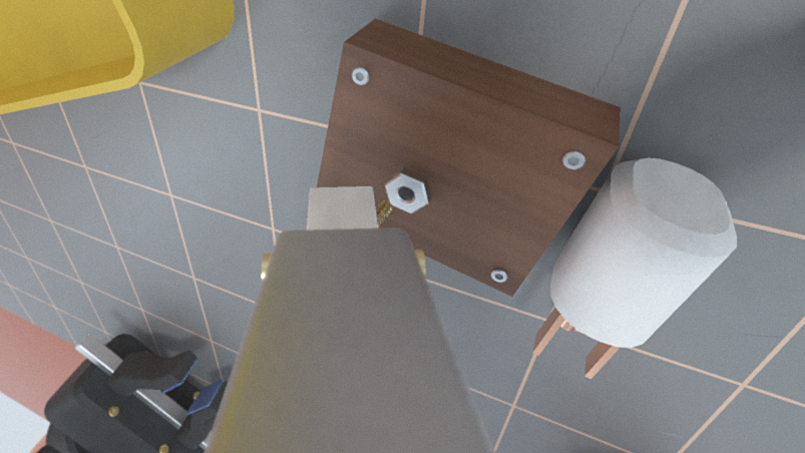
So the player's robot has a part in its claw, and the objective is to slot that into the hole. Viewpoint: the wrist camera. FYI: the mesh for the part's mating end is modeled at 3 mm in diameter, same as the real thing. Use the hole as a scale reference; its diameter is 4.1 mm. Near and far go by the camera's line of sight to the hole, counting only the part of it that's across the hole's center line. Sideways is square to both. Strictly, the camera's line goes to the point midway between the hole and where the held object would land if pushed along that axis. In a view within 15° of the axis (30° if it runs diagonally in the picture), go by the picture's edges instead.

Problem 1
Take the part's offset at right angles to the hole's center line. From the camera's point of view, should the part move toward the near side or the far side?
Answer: Toward the near side.
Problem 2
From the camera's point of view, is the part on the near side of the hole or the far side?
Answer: The far side.
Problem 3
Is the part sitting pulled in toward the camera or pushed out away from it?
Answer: Pushed out away from the camera, 1.5 mm.
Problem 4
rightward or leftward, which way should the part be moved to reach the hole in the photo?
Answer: rightward
